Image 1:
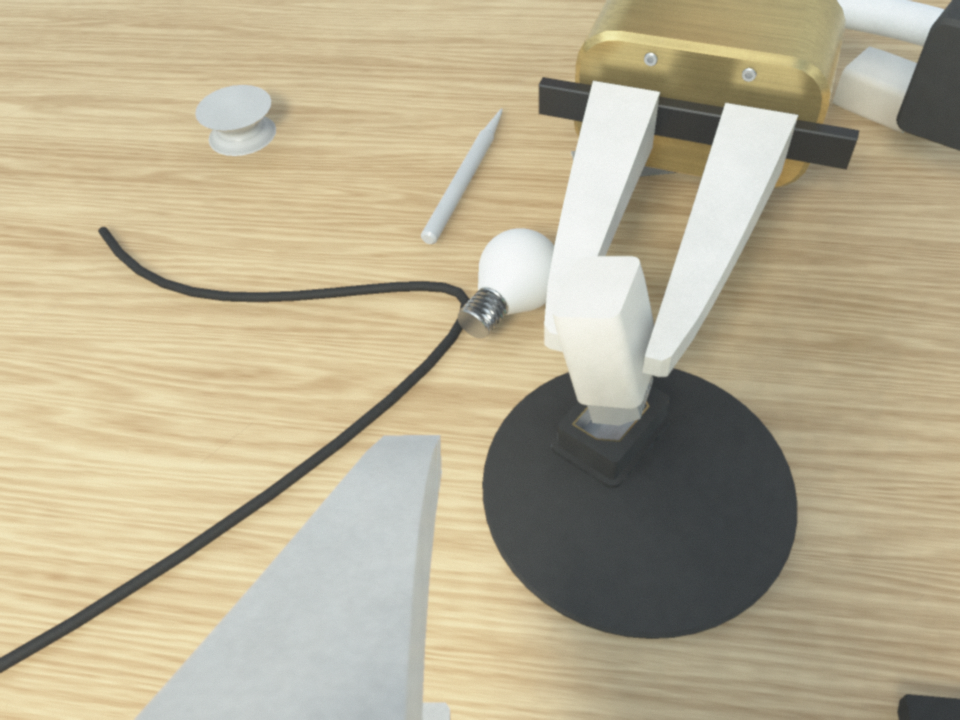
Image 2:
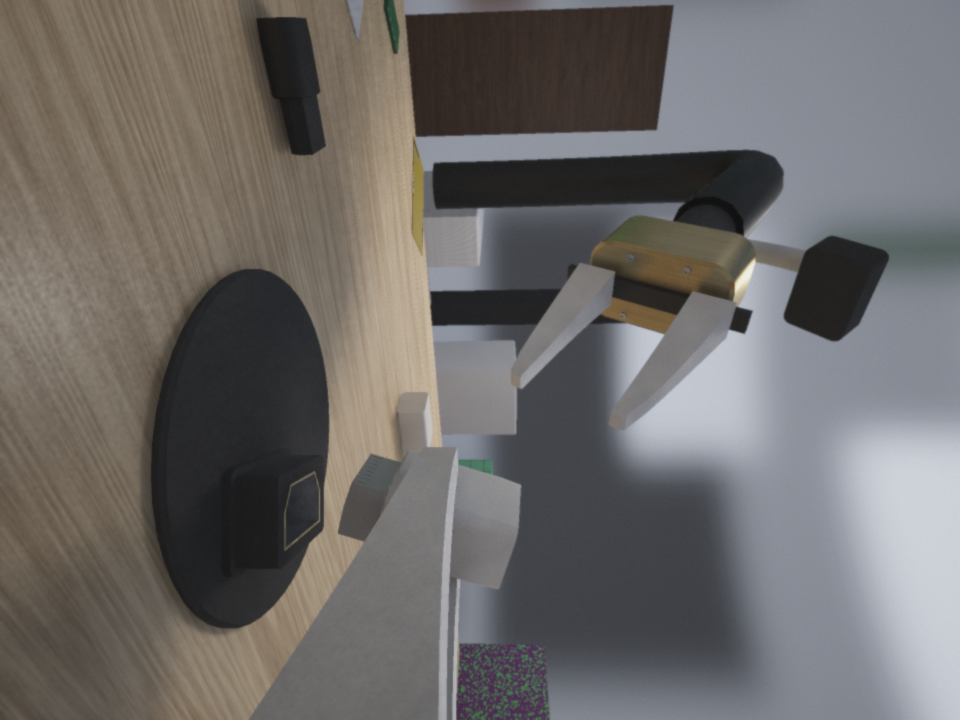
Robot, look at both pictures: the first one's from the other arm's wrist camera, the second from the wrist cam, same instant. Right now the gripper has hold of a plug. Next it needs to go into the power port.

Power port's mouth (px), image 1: (614, 411)
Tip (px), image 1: (624, 397)
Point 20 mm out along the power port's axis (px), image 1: (619, 374)
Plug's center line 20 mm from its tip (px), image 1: (613, 351)
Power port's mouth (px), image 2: (303, 506)
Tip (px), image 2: (356, 488)
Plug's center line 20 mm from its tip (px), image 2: (424, 508)
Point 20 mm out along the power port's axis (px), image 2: (374, 506)
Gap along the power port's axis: 14.4 mm
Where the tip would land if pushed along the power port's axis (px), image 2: (307, 488)
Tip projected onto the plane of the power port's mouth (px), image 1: (621, 423)
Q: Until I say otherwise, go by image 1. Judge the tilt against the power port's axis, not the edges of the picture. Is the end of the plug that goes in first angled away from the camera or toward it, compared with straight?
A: toward
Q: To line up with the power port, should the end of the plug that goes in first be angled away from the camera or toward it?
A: away
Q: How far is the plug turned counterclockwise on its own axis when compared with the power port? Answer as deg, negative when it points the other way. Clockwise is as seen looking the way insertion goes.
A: 18.6
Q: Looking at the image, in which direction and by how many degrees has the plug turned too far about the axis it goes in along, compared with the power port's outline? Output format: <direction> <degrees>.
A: counterclockwise 18.6
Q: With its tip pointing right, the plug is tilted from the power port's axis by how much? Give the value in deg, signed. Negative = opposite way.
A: 15.5
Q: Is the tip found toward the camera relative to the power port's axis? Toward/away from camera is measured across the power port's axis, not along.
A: Yes
